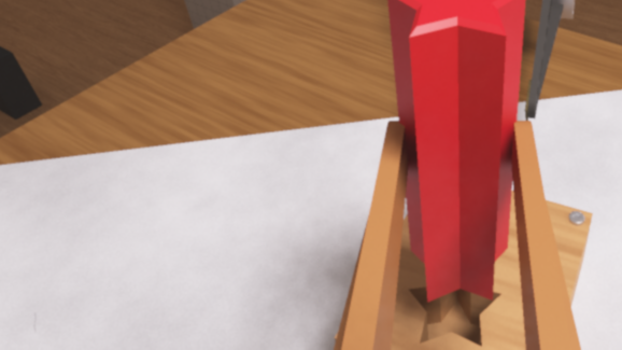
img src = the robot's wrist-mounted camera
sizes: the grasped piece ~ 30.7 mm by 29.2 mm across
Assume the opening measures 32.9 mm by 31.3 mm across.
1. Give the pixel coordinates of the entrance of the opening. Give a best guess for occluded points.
(453, 305)

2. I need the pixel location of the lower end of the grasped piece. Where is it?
(459, 265)

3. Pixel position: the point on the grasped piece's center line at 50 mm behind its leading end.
(458, 148)

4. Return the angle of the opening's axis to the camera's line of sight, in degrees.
31°

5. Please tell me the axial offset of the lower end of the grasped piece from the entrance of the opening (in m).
0.027 m

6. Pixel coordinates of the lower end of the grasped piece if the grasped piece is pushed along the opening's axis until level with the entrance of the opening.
(460, 313)

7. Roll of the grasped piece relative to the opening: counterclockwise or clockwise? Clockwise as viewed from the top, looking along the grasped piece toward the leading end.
Counterclockwise

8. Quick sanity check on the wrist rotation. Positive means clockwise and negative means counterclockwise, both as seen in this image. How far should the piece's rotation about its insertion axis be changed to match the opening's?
5°

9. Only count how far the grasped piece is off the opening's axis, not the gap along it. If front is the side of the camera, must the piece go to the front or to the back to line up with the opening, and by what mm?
To the back, 3 mm.

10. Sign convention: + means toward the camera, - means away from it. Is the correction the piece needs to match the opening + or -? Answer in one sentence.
The correction is -.

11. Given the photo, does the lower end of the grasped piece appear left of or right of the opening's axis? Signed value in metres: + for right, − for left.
0.002

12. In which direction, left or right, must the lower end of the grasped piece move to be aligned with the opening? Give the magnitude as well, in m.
Left, 0.002 m

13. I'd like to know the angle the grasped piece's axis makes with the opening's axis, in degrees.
0°
